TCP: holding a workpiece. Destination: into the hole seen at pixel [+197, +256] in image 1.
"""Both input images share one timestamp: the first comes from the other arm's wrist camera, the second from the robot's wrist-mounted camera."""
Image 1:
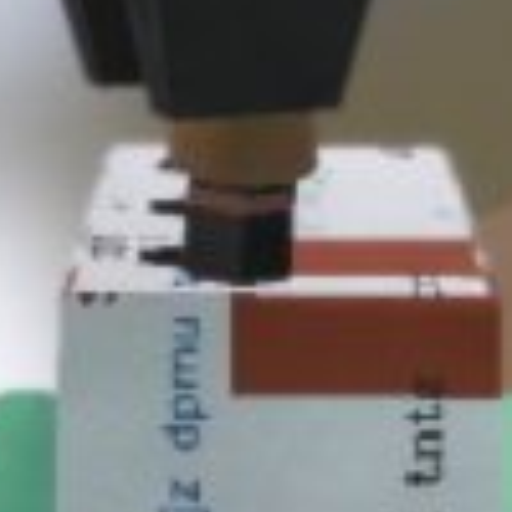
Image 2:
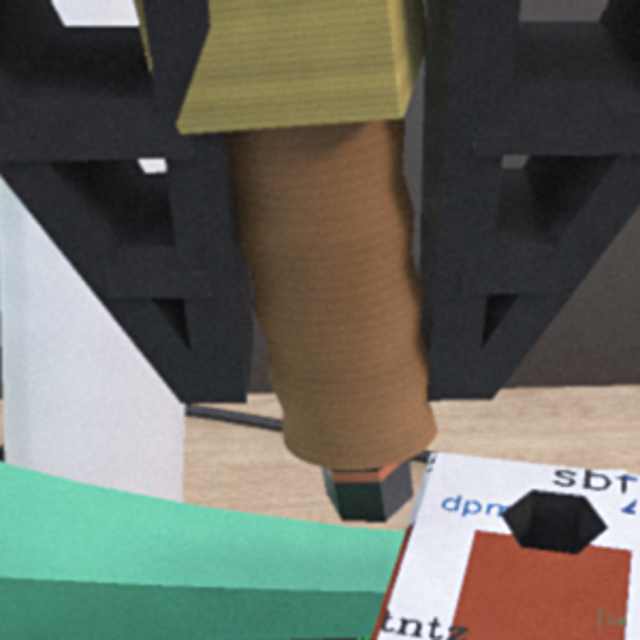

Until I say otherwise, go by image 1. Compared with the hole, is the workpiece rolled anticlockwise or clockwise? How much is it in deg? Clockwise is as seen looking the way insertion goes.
Anticlockwise, 4°
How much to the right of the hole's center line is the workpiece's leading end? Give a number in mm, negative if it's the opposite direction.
2.0
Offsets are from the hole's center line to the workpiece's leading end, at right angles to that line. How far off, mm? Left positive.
-2.0 mm
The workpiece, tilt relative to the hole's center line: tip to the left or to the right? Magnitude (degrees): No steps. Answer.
Left, 3°
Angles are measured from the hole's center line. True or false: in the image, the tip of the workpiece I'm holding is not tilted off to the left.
False
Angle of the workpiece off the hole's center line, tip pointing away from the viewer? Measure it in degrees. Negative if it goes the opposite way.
5
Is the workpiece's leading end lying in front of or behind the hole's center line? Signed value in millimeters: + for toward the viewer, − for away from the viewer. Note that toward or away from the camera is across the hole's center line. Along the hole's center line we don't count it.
12.7
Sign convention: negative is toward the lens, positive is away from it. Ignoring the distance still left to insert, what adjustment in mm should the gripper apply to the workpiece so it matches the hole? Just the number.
12.7
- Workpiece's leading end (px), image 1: [235, 270]
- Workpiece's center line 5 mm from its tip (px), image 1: [241, 174]
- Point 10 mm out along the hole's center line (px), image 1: [198, 75]
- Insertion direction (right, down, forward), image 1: [-0.01, 1.00, -0.02]
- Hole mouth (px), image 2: [553, 520]
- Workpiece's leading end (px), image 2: [370, 497]
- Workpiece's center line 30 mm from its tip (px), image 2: [298, 63]
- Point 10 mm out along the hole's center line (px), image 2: [566, 402]
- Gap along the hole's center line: 1.8 mm
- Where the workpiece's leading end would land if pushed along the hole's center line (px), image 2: [371, 517]
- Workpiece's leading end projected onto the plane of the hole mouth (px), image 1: [235, 306]
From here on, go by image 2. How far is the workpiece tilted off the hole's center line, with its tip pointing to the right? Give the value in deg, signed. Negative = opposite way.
5
